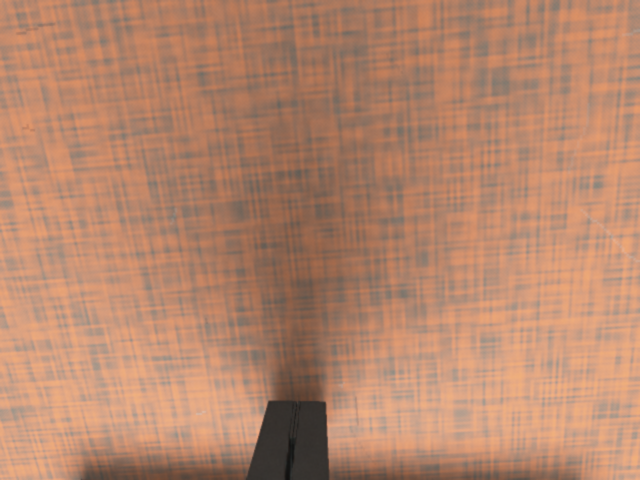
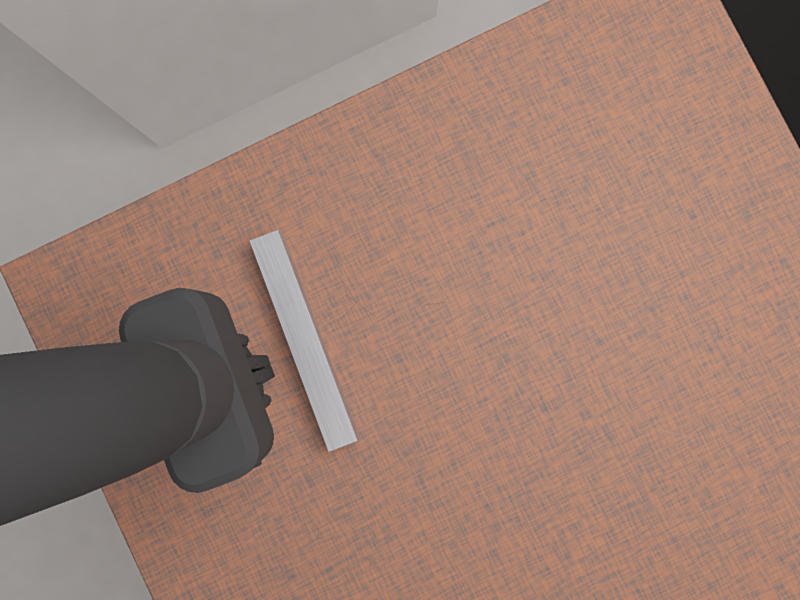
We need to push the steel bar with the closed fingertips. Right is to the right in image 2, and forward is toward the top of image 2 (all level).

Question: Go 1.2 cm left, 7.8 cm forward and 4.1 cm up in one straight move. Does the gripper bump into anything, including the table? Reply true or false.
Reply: false
